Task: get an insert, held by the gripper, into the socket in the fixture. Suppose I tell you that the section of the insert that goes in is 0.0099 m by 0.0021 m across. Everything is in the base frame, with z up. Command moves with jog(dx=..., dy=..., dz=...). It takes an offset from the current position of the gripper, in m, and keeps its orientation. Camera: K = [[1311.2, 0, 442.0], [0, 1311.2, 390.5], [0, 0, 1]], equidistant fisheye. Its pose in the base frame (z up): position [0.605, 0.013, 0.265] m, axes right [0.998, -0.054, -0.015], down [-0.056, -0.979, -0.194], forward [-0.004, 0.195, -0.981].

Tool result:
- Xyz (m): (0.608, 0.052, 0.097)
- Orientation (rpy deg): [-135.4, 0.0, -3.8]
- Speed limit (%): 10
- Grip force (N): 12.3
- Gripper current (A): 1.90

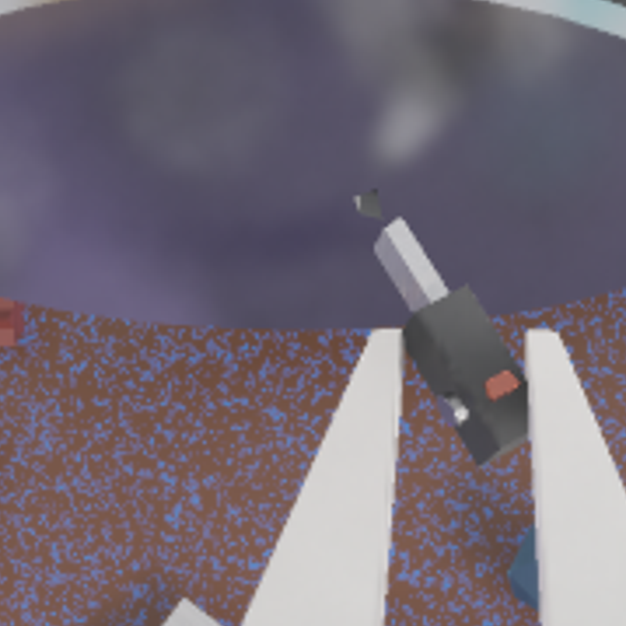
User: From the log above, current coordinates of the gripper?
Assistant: (0.608, 0.052, 0.097)
